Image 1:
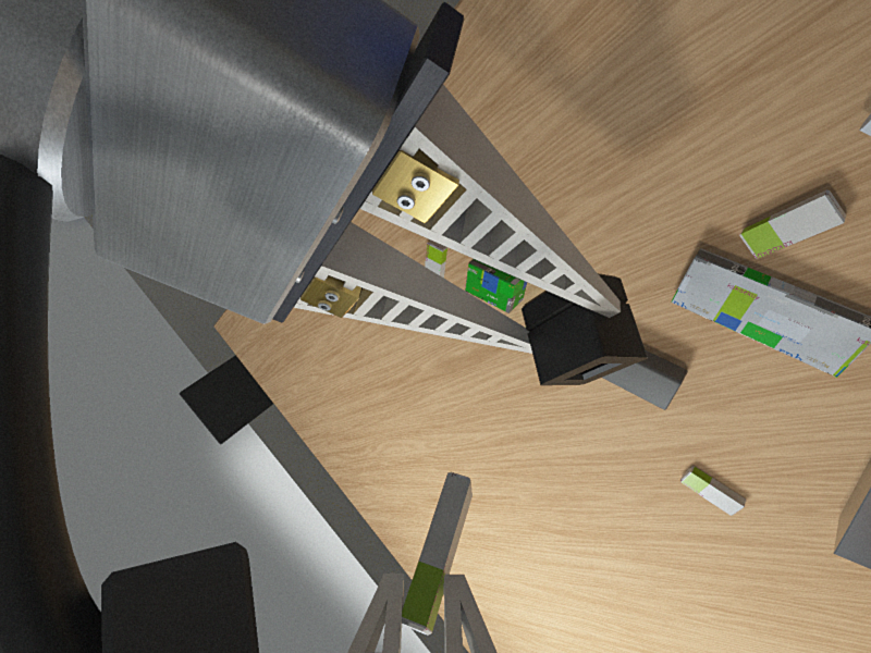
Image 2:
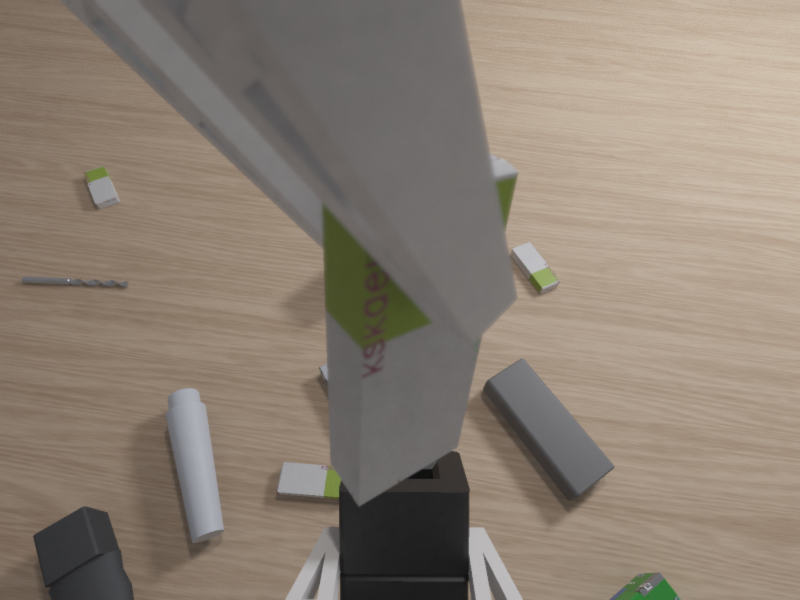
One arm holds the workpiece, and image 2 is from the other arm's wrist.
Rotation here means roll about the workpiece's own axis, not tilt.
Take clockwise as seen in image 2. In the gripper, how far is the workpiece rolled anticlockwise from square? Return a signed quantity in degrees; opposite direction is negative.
7

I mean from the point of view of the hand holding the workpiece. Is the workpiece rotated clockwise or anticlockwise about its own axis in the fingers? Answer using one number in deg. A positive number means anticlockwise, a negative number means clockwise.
7

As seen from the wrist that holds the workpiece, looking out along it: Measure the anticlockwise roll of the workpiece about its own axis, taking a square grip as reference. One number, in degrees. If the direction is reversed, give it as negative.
7
